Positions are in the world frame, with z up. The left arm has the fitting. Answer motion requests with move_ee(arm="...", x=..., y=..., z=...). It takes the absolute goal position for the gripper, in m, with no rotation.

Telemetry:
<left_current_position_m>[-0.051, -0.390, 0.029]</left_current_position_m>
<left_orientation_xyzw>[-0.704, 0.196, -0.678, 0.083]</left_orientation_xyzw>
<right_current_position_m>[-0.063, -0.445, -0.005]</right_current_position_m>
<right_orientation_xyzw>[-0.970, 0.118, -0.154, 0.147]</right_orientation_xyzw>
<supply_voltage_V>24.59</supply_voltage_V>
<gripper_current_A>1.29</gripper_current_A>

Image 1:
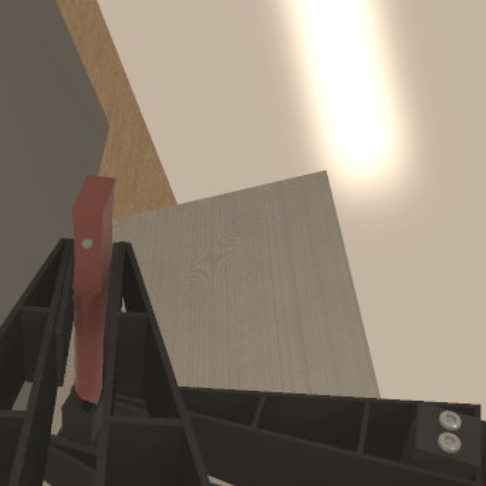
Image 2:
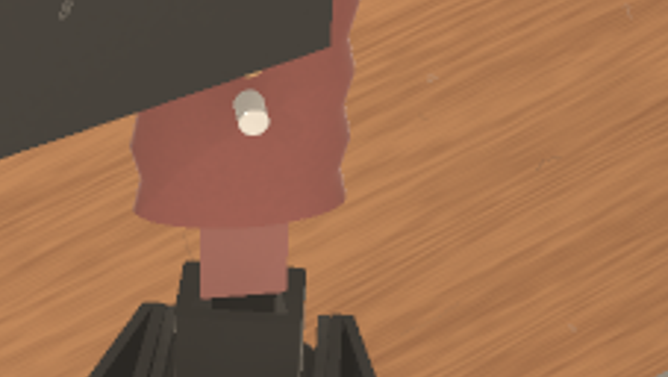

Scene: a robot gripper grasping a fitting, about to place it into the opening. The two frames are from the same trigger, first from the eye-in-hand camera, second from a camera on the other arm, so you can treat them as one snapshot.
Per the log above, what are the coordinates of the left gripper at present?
[-0.051, -0.390, 0.029]
